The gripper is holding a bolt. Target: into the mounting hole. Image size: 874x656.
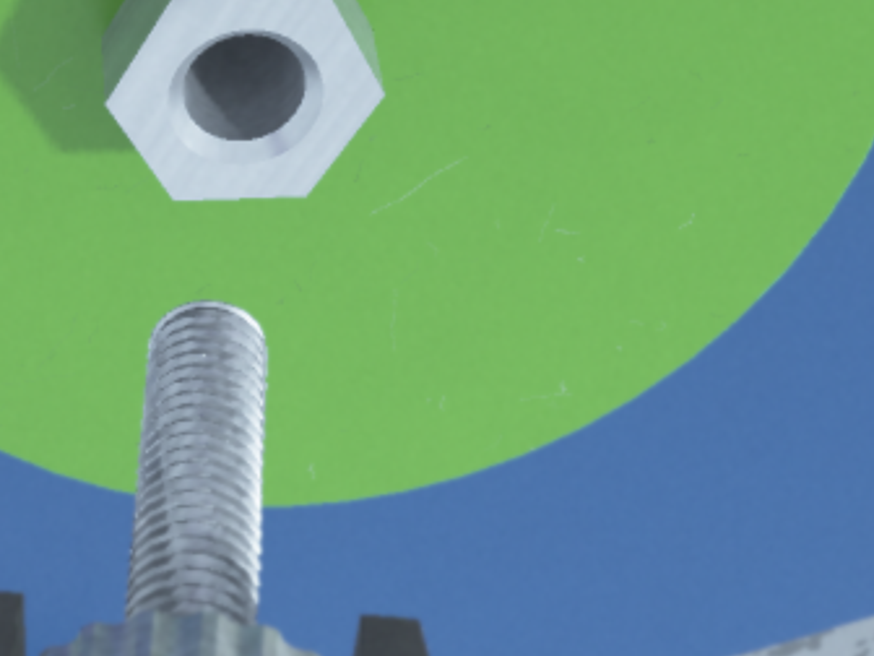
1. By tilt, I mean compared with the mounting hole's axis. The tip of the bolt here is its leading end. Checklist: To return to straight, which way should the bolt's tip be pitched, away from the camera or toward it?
The tip should be pitched 5° toward the camera.
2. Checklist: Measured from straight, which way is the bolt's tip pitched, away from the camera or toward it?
The tip is pitched 5° away from the camera.
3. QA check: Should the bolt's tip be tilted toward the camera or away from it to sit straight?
The tip should be tilted 5° toward the camera.
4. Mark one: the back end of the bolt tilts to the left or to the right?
left
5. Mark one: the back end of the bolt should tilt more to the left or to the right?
right
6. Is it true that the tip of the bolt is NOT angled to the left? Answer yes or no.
yes
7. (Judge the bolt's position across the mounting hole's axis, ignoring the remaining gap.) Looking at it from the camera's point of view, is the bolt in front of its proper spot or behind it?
behind
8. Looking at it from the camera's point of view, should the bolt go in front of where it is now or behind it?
front
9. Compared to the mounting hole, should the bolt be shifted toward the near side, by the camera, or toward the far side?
Toward the near side, 2.8 mm.
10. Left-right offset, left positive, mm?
5.6 mm
